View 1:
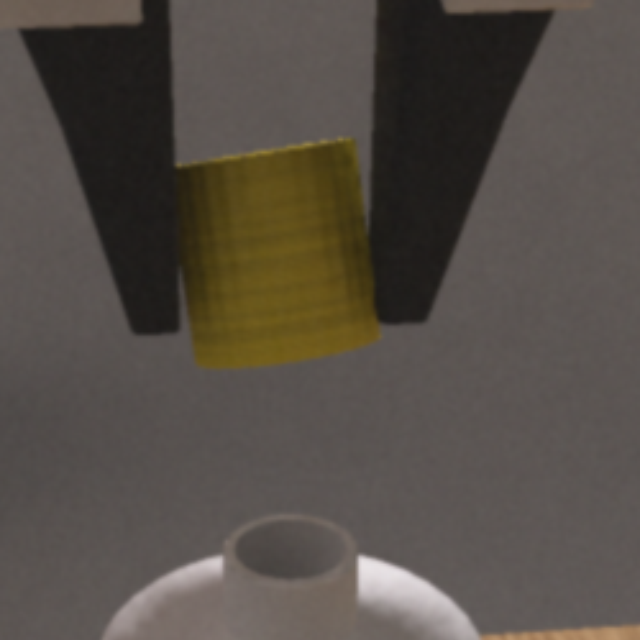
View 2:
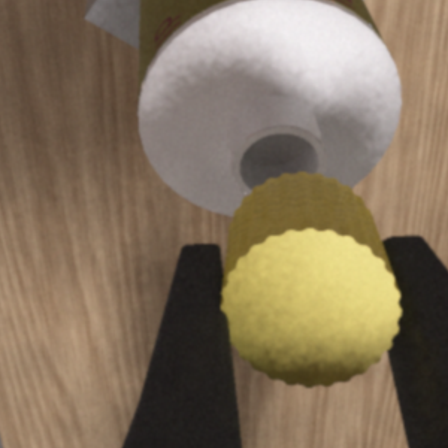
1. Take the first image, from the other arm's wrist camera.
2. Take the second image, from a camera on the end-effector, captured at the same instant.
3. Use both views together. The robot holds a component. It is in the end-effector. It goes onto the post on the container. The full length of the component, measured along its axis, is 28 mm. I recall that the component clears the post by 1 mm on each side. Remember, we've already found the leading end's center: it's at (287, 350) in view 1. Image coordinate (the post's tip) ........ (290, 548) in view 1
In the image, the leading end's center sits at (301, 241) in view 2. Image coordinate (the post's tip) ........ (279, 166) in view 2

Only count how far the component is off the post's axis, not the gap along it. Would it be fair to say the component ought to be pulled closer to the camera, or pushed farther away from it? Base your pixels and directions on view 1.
pulled
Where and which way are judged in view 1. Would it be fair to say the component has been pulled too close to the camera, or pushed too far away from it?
pushed
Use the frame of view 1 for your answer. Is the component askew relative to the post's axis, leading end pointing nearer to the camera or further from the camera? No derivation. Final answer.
nearer
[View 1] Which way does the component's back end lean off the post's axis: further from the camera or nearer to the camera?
further
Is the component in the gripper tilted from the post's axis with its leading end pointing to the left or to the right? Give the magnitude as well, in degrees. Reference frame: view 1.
8° right
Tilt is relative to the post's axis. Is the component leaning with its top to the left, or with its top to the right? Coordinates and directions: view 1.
Top to the left
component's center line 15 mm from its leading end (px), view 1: (272, 245)
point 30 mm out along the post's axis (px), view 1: (290, 370)
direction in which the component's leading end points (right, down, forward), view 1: [0.15, 0.95, 0.27]
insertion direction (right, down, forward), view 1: [0.02, 0.83, 0.55]
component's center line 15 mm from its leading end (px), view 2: (305, 275)
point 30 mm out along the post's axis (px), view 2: (299, 258)
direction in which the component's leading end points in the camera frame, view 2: [0.16, -0.30, 0.94]
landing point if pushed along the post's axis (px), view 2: (280, 147)
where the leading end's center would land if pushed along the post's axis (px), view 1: (287, 531)
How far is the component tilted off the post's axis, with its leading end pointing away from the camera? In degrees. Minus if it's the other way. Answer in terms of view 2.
19
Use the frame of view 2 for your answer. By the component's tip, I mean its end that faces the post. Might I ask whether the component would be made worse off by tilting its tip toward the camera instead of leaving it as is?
No
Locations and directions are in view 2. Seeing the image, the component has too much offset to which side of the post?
The right
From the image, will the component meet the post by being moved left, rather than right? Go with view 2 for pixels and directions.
Yes
